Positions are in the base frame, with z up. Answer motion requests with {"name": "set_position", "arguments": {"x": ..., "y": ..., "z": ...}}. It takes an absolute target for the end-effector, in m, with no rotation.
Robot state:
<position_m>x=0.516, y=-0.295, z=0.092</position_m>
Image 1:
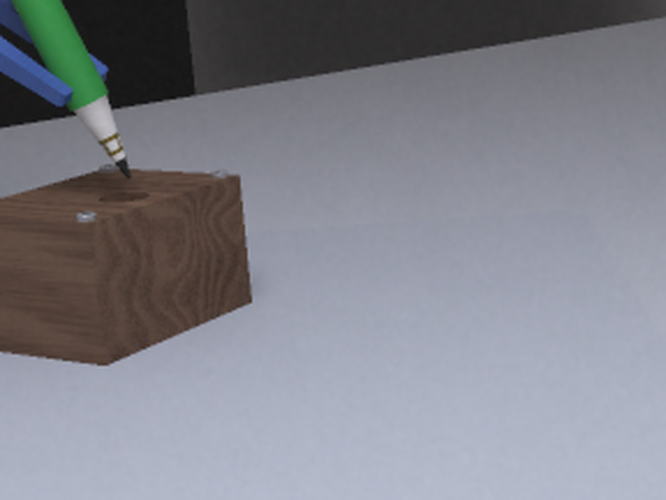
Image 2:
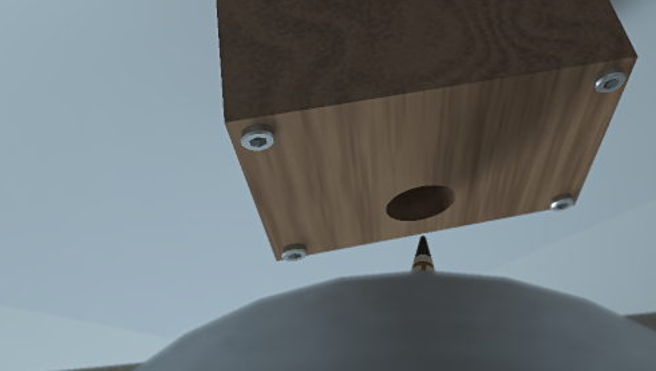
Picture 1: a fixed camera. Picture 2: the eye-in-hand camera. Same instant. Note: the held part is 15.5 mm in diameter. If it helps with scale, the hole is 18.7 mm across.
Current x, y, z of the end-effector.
x=0.516, y=-0.295, z=0.092
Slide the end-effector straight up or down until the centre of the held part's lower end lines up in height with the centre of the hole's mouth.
{"name": "set_position", "arguments": {"x": 0.516, "y": -0.295, "z": 0.084}}
